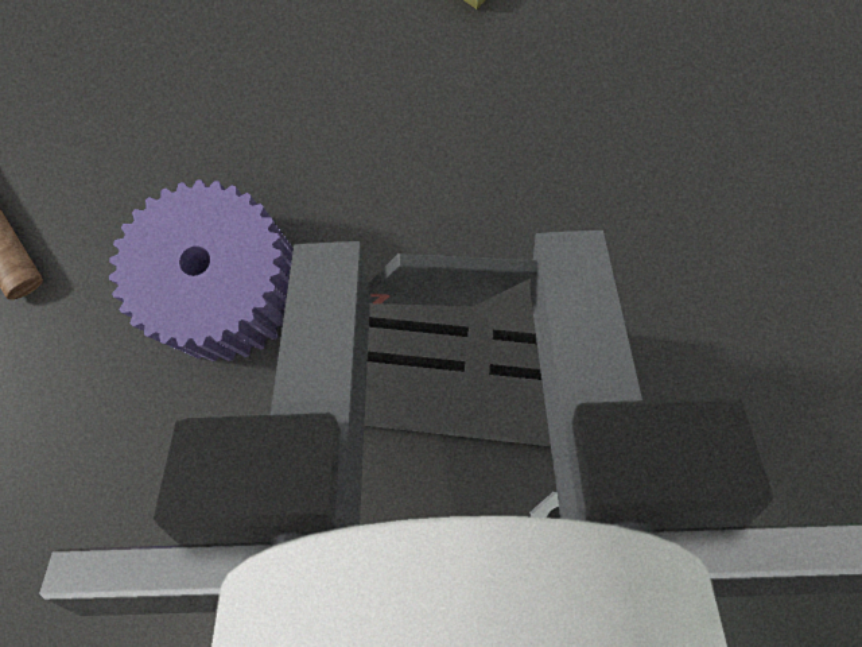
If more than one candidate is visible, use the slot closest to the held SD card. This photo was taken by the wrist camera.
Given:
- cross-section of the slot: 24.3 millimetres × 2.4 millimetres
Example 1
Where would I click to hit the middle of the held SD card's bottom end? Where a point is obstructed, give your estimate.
[416, 299]
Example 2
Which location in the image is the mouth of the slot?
[415, 326]
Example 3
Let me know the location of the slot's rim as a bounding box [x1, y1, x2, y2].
[362, 316, 468, 337]
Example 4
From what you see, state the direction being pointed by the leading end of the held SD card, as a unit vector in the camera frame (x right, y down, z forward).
[-0.29, 0.15, 0.94]
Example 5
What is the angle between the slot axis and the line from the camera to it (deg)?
12.8 degrees
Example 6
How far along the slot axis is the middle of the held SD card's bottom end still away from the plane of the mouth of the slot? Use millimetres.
Unclear when looking along the axis: roughly 7 to 23 mm. A look from the side would help.
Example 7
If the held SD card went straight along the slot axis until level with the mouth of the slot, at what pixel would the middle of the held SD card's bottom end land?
[421, 319]
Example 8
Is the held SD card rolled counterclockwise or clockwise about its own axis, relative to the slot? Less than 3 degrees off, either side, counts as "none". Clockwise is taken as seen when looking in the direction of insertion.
counterclockwise
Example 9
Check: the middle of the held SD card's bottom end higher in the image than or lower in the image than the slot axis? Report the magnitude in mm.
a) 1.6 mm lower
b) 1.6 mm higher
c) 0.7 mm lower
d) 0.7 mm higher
b
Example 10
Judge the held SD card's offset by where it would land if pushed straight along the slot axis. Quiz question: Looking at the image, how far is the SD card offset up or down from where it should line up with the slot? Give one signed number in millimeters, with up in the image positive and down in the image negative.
+1.6 mm
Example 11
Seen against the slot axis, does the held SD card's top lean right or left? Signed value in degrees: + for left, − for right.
-19.3
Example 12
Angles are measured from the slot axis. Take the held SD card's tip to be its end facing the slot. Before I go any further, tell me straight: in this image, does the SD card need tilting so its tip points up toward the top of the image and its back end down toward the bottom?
No
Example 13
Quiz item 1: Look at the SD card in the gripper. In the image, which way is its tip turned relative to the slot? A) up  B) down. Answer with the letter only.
A
